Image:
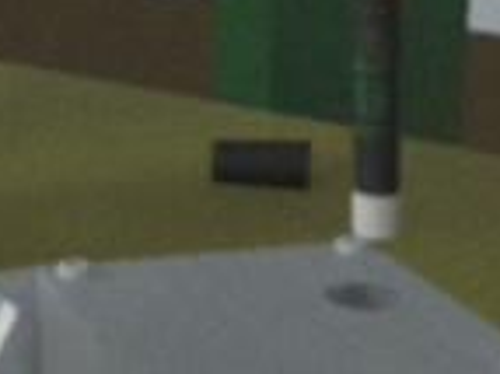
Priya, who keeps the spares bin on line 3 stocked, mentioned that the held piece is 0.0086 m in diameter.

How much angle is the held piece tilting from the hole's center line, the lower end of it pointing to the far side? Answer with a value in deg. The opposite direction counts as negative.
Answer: 8
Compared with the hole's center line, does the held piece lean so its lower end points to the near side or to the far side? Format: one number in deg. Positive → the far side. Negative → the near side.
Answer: 8
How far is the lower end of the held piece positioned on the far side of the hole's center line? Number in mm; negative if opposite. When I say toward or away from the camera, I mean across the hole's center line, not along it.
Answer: -1.7
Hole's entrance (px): [366, 296]
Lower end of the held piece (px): [376, 233]
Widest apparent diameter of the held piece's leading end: 36 px
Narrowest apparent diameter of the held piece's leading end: 15 px
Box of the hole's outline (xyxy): [325, 283, 407, 310]
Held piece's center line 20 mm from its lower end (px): [377, 131]
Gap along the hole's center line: 12.9 mm
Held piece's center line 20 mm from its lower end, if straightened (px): [383, 127]
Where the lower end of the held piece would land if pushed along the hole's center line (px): [372, 300]
